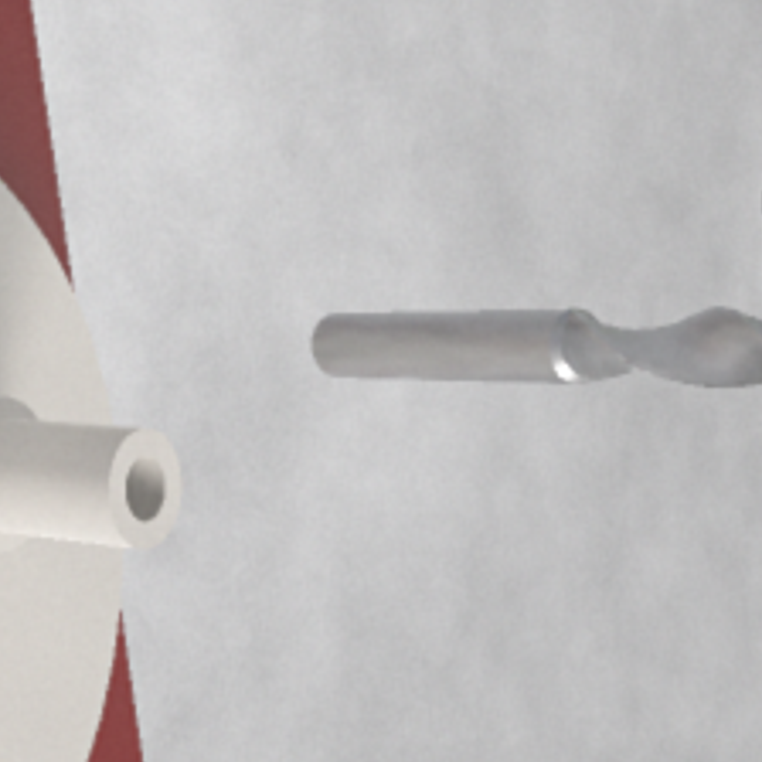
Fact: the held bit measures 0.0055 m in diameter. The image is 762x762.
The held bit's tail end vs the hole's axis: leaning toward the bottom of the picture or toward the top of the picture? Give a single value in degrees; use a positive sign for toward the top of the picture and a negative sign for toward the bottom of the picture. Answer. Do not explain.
0
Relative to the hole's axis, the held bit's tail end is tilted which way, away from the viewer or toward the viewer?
Toward
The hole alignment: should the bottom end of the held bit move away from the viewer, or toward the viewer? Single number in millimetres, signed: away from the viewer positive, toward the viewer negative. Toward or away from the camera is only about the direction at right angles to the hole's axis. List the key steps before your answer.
Leading end at [334, 345], hole at [145, 488]
Gap along the axis ≈ 15.8 mm
Pushed straight in, it lands at [179, 340]
Its miss has a component of 28.8 px away from the viewer
Scale that way ≈ 6.7 px/mm
Offset = 28.8 / 6.7 = 4.3 mm
Answer: -4.3
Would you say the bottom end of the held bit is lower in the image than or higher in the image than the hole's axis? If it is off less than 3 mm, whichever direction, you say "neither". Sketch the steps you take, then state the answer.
Leading end at [334, 345], hole at [145, 488]
Gap along the axis ≈ 15.8 mm
Pushed straight in, it lands at [179, 340]
Its miss has a component of 150.1 px toward the top of the picture
Scale that way ≈ 11.15 px/mm
Offset = 150.1 / 11.15 = 13.5 mm
Answer: Higher
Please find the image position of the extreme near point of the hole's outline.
[125, 488]
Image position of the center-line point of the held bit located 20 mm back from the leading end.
[502, 346]
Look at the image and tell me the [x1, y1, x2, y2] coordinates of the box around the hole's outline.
[125, 455, 165, 521]
